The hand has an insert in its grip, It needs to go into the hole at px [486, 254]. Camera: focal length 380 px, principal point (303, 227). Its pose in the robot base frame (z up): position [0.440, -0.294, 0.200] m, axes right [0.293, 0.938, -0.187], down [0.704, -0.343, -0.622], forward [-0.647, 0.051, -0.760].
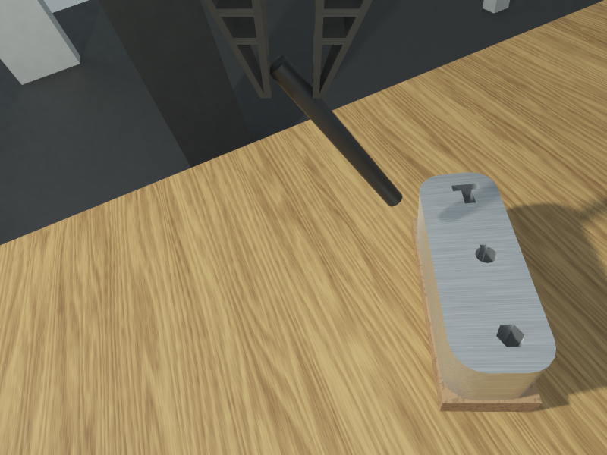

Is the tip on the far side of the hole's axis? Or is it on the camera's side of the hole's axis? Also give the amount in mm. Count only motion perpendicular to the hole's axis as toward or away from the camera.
far side, 5.9 mm
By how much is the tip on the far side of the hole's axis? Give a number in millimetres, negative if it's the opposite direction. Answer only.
+5.9
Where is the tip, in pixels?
(395, 199)
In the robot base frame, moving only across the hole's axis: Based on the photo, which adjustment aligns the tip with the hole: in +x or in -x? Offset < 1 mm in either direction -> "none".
+x
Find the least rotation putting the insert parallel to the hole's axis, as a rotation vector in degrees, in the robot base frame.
[-26, 11, 0]
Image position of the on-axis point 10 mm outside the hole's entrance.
(490, 241)
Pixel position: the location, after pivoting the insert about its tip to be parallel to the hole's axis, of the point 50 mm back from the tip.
(394, 100)
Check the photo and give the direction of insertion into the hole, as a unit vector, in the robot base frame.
[0.00, 0.00, -1.00]
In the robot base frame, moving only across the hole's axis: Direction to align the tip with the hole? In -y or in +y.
+y
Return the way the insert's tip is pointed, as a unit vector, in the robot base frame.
[0.19, 0.44, -0.88]
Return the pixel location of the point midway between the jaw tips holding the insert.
(292, 91)
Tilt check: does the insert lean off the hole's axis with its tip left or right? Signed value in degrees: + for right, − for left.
+27.8
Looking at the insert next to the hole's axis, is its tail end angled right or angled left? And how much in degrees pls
left, 27.8°
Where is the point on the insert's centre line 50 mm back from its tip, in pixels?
(327, 122)
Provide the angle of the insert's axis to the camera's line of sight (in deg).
48.5°
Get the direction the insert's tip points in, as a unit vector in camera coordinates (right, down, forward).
[0.63, 0.53, 0.57]
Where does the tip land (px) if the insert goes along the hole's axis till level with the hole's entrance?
(395, 231)
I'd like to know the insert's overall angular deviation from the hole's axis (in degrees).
28.6°
